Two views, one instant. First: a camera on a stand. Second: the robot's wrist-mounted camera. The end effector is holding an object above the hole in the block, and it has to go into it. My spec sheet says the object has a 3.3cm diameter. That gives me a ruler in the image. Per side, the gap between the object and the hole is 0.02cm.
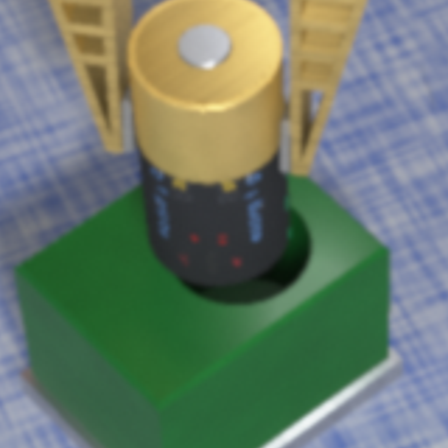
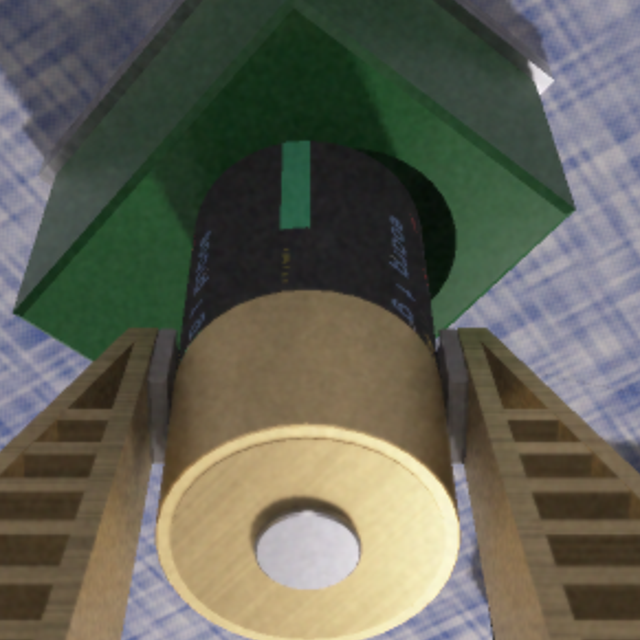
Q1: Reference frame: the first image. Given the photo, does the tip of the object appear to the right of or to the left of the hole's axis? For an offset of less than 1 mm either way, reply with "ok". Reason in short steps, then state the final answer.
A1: Tip at (218, 229), hole at (239, 247)
Gap along the axis ≈ 2.1 mm
Pushed straight in, it lands at (219, 235)
Its miss has a component of 19.4 px to the left
Scale that way ≈ 4.34 px/mm
Offset = 19.4 / 4.34 = 4.5 mm
Answer: left

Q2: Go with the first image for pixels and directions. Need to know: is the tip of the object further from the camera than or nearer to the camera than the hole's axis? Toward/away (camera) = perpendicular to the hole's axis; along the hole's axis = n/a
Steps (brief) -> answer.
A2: The first image: tip at (218, 229), hole at (239, 247)
The second image: tip at (307, 238), hole at (343, 246)
Let g be the gap along the axis, d the offset away from the first image's camera, and s the offset to the right in the first image
s ≈ -4.5 mm
In the first image it looks 4.4 mm out along the axis: 0.62 g + 0.79 d = 4.4
In the second image it looks -1.3 mm out along the axis: 0.54 g - 0.82 d - 0.17 s = -1.3
Solving: g = 2.1 mm, d = 3.9 mm
Answer: further

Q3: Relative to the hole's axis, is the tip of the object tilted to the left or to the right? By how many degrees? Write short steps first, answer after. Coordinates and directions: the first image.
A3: Tip at (218, 229)
50 mm back along its center line: (207, 83)
If it were straight, that would be at (207, 83)
The difference has a component of 0.0 px to the right
At about 4.65 px/mm, that's 0.0 / 4.65 = 0.0 mm
Its tail end leans asin(0.0 / 50) = 0° that way
Answer: 0°
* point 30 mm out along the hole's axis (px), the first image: (233, 162)
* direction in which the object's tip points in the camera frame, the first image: [0.04, 0.51, 0.86]
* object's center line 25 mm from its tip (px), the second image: (307, 342)
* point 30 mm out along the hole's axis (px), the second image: (348, 372)
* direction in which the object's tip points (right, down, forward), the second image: [0.00, -0.52, 0.86]
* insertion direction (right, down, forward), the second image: [0.00, -0.52, 0.86]
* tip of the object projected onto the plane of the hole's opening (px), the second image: (307, 230)
